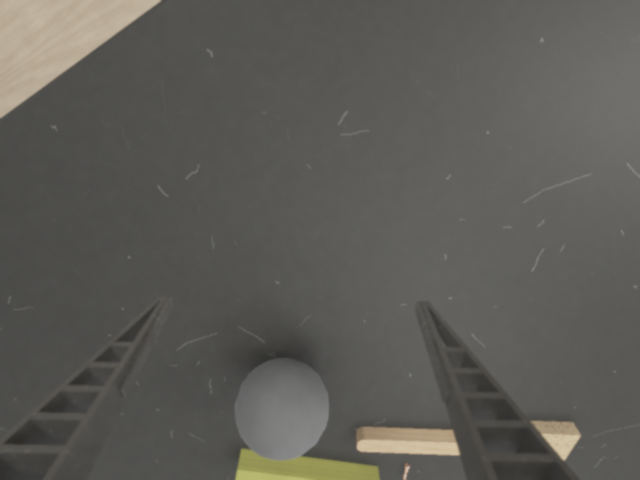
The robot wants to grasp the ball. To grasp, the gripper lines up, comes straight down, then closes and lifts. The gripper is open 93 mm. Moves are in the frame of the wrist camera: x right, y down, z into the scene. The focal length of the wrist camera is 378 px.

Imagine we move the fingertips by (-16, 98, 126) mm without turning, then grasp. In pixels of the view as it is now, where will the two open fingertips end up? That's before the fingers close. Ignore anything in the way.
(219, 409) and (348, 411)

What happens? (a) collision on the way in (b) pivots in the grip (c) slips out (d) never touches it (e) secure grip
e
